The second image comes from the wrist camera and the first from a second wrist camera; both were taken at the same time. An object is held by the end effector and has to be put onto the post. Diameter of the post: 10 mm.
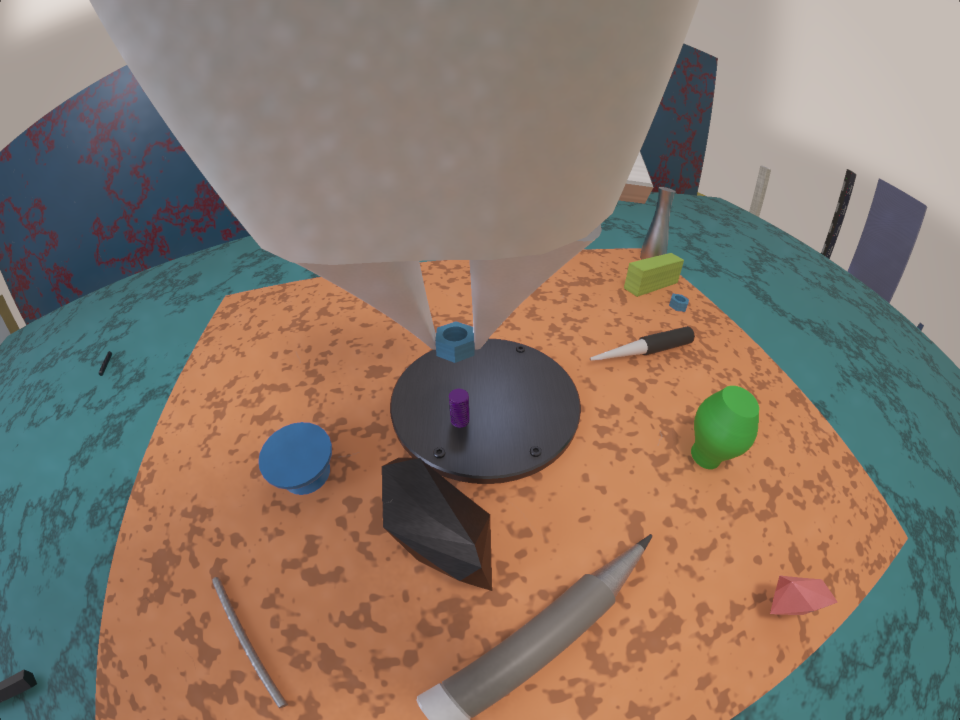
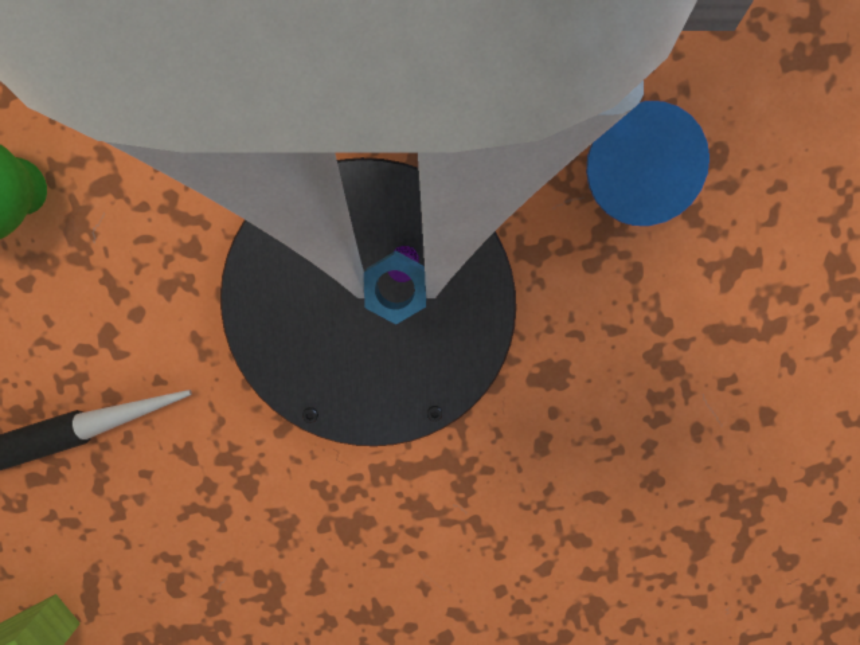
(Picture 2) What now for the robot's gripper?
It's lined up and straight, so slide it straight on.
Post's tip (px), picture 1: [458, 395]
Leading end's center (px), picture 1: [455, 349]
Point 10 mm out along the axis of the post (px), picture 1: [457, 380]
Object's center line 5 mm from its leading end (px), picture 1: [455, 340]
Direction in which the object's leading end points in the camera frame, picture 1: [0.00, 0.76, 0.65]
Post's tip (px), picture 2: [401, 267]
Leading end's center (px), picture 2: [396, 284]
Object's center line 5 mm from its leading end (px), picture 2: [395, 287]
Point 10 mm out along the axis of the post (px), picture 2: [400, 272]
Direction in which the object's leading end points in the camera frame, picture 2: [0.00, -0.23, 0.97]
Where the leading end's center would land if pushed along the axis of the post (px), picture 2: [402, 268]
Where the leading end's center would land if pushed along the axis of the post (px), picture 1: [458, 395]
